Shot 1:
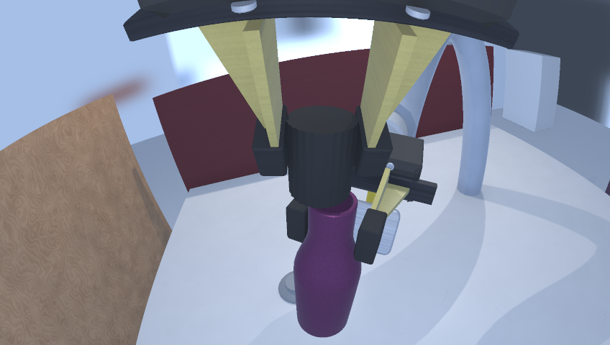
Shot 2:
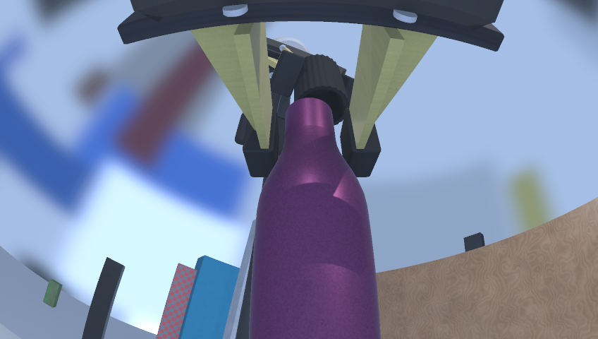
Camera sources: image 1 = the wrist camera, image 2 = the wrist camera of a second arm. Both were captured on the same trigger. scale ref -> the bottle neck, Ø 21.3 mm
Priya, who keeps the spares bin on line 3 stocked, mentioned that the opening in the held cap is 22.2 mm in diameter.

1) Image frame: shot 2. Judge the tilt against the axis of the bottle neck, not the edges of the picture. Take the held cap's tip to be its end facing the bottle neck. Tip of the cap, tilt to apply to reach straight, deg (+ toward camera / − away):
-2°

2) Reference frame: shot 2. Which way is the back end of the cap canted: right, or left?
It's canted left.

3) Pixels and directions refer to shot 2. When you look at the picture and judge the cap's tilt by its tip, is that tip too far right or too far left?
The tip is too far right.

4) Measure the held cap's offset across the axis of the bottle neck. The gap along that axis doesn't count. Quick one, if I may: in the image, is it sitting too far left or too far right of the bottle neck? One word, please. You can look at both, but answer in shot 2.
right
